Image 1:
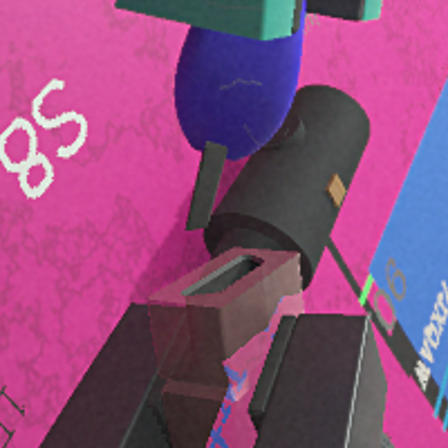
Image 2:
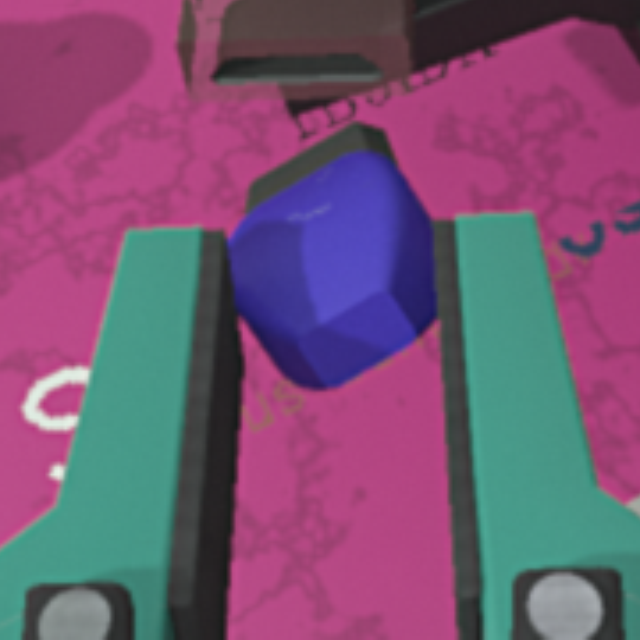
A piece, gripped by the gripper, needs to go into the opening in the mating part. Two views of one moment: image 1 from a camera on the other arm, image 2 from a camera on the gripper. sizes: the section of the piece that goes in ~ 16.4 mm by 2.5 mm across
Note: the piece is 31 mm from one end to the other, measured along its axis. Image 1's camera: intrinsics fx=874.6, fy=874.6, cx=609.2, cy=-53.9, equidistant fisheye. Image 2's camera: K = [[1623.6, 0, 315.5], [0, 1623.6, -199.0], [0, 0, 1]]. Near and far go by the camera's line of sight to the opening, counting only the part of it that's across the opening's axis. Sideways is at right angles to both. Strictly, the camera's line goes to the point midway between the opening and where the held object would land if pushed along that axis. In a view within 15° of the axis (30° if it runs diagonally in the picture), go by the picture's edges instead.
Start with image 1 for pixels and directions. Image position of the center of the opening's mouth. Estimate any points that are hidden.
(228, 274)
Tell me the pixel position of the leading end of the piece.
(202, 195)
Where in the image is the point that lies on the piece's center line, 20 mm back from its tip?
(242, 51)
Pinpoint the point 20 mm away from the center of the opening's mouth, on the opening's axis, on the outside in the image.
(215, 113)
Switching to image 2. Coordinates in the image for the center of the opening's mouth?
(295, 69)
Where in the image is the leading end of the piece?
(308, 159)
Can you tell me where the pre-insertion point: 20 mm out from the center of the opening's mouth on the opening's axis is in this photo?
(282, 235)
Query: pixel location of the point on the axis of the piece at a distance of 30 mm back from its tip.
(354, 330)
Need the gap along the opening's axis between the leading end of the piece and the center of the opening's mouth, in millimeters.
10.3 mm
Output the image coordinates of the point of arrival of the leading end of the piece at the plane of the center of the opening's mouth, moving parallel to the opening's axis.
(313, 78)
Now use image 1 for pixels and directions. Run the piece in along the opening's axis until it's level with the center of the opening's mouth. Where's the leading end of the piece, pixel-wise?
(210, 277)
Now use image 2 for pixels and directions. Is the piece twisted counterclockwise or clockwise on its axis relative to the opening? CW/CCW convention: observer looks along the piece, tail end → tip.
counterclockwise
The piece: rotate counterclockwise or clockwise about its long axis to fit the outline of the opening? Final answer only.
clockwise
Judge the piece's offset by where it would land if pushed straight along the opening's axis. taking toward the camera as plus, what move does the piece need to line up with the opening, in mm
+1.3 mm
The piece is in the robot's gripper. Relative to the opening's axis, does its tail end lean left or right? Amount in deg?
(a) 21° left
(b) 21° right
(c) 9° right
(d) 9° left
c
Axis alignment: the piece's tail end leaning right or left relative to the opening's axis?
right
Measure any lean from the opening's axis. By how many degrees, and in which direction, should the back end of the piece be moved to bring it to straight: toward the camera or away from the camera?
28°, away from the camera
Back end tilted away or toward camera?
toward
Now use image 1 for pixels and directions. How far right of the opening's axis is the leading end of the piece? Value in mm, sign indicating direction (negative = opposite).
-2.2
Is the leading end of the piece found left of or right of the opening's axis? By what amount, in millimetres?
left, 2.2 mm
